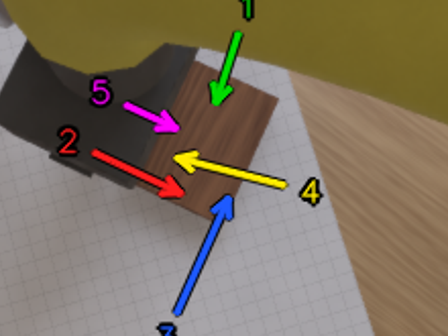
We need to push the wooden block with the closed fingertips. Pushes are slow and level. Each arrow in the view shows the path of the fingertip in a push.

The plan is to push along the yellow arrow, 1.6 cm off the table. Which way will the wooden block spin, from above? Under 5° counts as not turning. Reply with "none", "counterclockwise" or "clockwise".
clockwise
